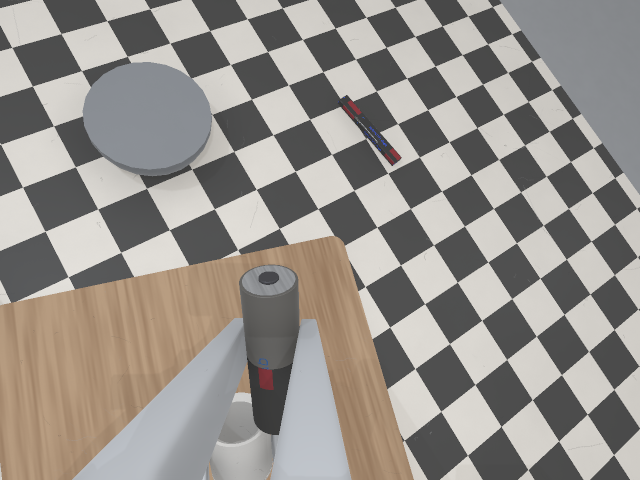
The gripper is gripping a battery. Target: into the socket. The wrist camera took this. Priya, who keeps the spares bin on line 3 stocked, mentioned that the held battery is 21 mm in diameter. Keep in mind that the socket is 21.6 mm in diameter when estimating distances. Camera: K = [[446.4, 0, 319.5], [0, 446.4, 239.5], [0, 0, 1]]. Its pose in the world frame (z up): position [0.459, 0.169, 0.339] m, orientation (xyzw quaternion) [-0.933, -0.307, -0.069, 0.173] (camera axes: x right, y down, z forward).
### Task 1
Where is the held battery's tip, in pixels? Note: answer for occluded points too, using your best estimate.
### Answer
(277, 414)
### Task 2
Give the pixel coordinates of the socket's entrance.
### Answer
(236, 418)
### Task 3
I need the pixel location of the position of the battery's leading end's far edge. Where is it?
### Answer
(275, 395)
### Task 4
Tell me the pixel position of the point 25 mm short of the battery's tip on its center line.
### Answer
(275, 372)
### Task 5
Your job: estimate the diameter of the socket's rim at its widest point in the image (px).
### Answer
52
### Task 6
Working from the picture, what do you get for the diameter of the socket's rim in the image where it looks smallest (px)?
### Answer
40
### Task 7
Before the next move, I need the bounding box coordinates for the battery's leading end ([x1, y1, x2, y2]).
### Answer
[253, 395, 302, 435]
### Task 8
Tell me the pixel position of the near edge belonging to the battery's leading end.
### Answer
(281, 435)
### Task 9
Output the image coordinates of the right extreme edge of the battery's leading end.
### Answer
(301, 410)
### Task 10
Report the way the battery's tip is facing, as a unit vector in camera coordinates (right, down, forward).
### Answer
[0.00, 0.88, 0.48]
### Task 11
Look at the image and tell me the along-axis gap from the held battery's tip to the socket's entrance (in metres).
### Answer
0.0020
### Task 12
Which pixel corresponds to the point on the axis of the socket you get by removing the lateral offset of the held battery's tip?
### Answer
(235, 414)
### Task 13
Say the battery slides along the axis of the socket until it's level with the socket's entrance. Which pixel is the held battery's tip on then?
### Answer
(278, 417)
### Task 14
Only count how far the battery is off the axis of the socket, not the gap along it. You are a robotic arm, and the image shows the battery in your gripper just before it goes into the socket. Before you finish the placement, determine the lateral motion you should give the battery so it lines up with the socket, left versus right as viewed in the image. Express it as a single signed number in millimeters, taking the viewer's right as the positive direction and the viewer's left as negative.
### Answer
-17.8 mm
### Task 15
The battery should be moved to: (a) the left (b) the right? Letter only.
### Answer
a
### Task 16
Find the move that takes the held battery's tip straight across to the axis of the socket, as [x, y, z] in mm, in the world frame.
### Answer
[-14.5, -10.1, -4.1]
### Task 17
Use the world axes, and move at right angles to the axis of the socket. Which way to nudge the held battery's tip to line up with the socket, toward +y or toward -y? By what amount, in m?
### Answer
0.0101 m -y
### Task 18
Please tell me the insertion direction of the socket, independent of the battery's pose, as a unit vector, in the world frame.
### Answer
[0.53, -0.48, -0.70]
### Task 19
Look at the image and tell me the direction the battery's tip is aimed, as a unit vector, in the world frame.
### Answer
[0.53, -0.48, -0.70]
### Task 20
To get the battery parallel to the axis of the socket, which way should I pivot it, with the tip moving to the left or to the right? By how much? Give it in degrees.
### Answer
0.0°
